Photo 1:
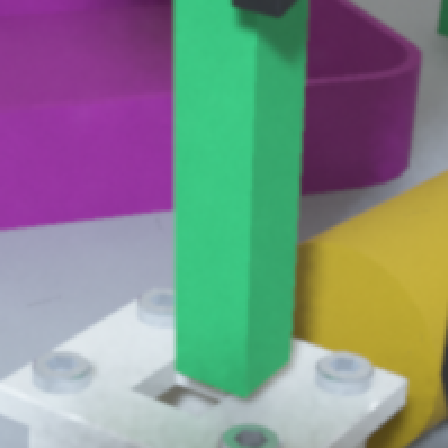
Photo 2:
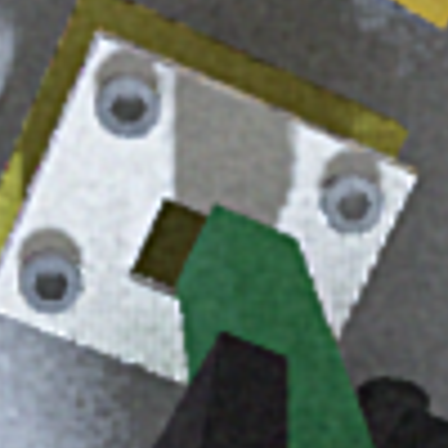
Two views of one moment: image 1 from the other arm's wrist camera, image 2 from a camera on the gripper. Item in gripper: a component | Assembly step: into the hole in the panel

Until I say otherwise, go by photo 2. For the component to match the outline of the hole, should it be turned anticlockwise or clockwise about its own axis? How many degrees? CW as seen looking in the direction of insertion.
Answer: 0 deg
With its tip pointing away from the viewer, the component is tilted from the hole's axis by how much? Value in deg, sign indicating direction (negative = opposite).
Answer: -3
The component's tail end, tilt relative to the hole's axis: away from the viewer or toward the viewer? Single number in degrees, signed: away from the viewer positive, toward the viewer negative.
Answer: 3
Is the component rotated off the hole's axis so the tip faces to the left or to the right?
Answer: right
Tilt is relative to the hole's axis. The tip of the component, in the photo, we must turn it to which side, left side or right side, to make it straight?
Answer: left
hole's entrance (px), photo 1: [188, 386]
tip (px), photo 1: [232, 370]
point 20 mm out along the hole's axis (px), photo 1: [195, 225]
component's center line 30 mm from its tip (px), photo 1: [239, 123]
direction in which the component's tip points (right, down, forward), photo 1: [-0.01, 0.82, 0.57]
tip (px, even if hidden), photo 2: [236, 258]
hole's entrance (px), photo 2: [187, 255]
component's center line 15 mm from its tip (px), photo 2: [249, 311]
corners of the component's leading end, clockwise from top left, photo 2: [217, 208], [289, 238], [255, 307], [183, 277]
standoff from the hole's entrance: 2.6 mm
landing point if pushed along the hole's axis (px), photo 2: [233, 251]
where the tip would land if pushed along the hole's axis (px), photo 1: [231, 390]
